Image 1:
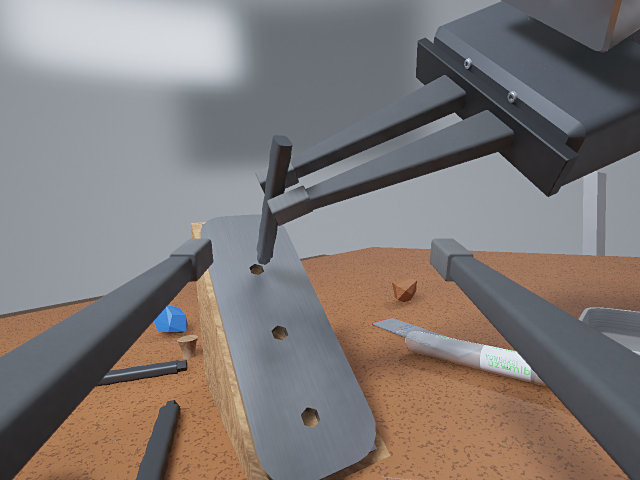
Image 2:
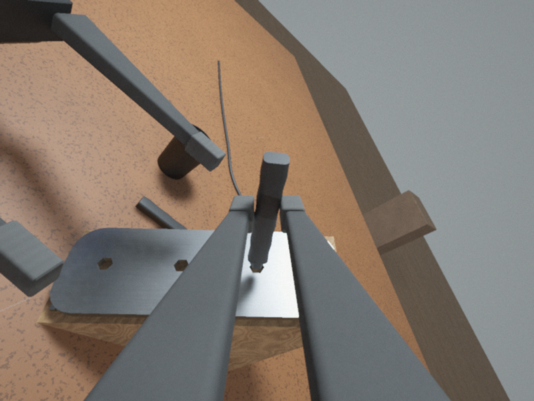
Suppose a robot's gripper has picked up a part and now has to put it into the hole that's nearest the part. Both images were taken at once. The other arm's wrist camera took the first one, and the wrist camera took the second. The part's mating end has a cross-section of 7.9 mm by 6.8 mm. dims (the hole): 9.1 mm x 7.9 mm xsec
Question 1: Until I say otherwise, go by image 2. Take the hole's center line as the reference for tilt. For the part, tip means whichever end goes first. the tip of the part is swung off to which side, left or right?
left
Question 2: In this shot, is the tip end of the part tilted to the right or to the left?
It's tilted to the left.
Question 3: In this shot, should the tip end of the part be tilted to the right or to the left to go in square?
It should be tilted to the right.
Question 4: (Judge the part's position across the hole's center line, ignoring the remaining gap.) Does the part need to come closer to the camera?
No.
